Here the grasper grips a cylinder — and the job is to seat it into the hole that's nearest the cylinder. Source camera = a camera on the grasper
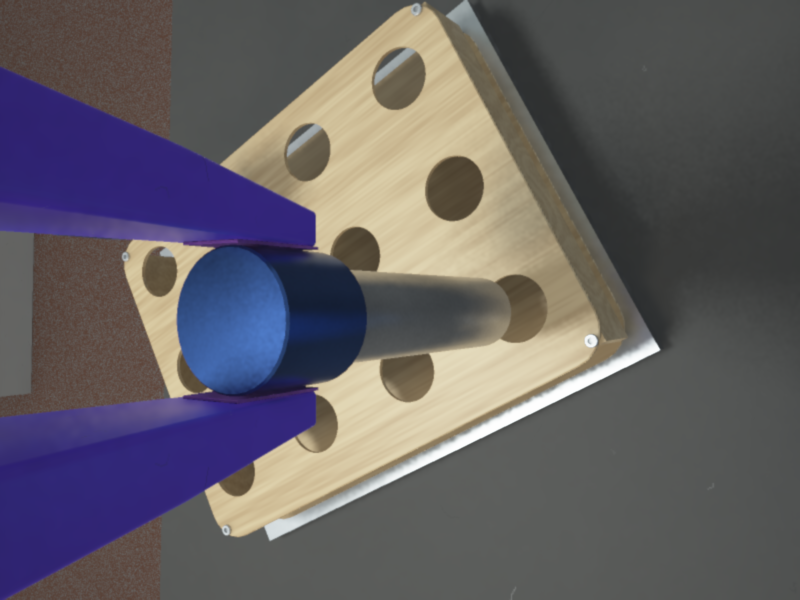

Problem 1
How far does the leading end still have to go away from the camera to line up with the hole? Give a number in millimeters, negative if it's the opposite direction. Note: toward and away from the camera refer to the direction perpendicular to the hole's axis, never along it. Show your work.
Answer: Leading end at [478, 312], hole at [514, 308]
Gap along the axis ≈ 23.7 mm
Pushed straight in, it lands at [508, 311]
Its miss has a component of 6.6 px away from the camera
Scale that way ≈ 2.72 px/mm
Offset = 6.6 / 2.72 = 2.4 mm
Answer: -2.4
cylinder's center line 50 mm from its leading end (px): [397, 314]
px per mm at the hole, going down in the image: 2.9
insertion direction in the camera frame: [0.51, 0.00, 0.86]
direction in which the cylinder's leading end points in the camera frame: [0.51, 0.00, 0.86]
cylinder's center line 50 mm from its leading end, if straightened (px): [397, 314]
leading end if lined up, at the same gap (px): [485, 309]
